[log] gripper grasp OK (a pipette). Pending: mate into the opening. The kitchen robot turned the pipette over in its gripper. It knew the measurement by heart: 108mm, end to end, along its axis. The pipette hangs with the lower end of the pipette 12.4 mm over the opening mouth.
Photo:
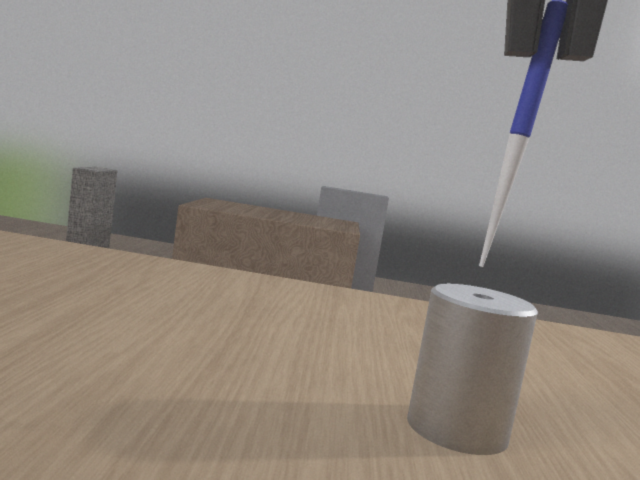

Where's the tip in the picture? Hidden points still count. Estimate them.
(481, 266)

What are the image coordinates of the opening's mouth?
(483, 296)

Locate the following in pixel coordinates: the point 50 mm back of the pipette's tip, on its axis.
(516, 146)

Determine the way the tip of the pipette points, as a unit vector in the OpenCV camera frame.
[-0.26, 0.96, 0.06]

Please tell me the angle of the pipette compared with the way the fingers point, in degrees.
12°

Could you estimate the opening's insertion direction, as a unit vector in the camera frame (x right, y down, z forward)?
[-0.16, 0.98, 0.15]

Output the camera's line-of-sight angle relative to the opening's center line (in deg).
79°

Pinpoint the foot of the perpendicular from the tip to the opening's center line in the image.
(489, 267)

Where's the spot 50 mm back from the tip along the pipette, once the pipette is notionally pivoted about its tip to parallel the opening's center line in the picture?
(506, 143)

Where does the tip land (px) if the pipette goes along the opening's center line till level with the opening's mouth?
(475, 295)

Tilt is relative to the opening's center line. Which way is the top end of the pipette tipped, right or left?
It's tipped right.

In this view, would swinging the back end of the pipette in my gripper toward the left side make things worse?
No

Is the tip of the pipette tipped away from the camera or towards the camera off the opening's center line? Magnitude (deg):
Towards, 6°

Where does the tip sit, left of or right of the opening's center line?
Left
